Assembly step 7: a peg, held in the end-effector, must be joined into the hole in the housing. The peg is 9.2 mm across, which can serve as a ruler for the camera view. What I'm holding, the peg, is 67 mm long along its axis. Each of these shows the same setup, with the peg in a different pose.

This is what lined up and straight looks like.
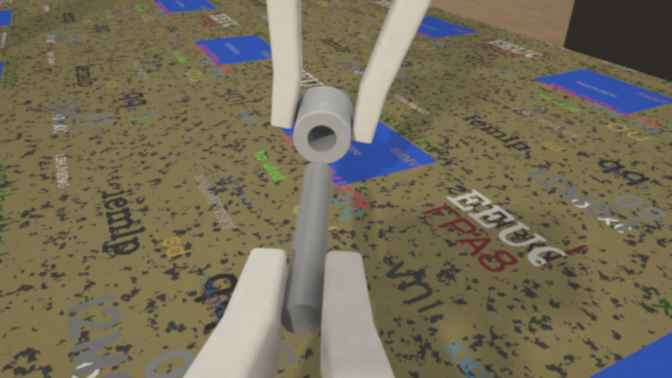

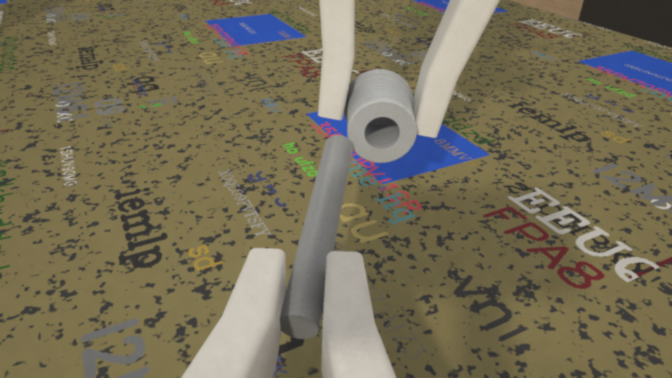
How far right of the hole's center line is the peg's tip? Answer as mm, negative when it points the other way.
-13.9
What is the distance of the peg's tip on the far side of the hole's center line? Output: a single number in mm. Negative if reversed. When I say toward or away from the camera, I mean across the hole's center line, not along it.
3.6

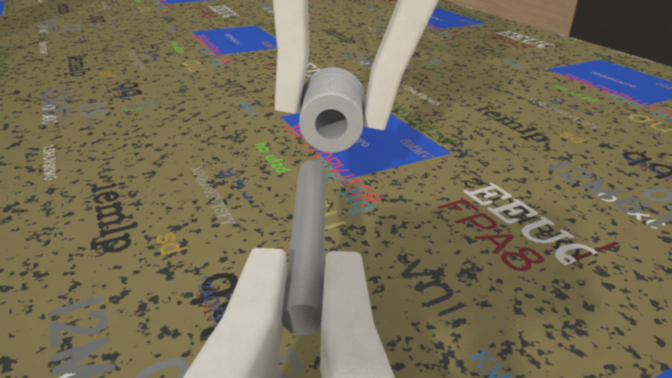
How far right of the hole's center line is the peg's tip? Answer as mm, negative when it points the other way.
-4.7
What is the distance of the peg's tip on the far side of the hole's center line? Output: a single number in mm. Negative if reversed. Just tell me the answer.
12.4

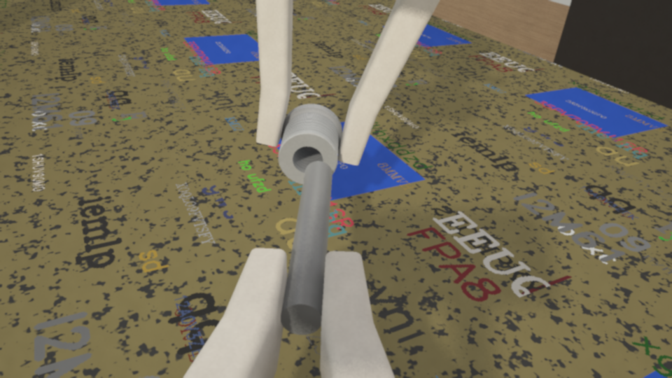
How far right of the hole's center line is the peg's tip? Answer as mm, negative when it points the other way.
4.4
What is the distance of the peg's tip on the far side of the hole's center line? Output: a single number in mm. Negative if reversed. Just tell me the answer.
-5.4

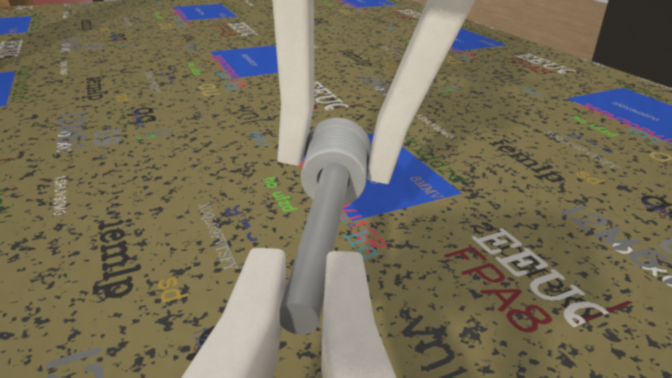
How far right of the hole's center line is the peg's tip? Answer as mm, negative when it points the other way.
0.4
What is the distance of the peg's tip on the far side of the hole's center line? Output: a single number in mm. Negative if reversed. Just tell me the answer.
-2.8

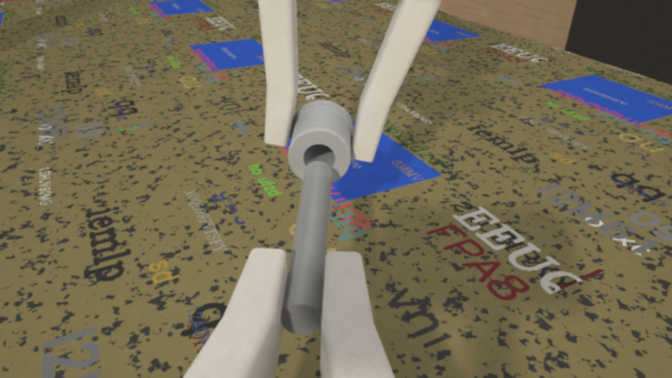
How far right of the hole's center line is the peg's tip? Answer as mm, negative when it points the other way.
0.2
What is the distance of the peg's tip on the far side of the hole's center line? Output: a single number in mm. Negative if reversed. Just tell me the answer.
0.0

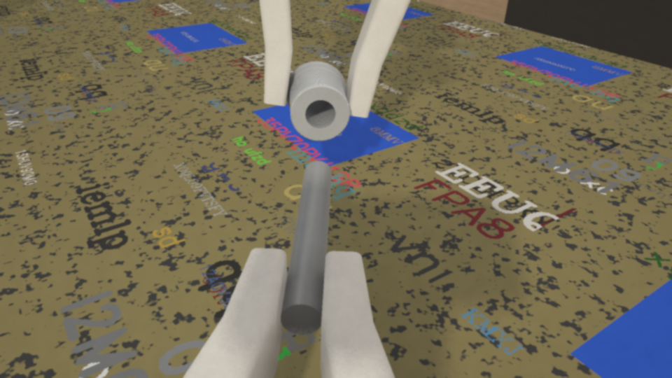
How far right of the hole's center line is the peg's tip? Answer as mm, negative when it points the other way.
-4.0
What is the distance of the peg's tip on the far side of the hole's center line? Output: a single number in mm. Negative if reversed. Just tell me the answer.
9.3
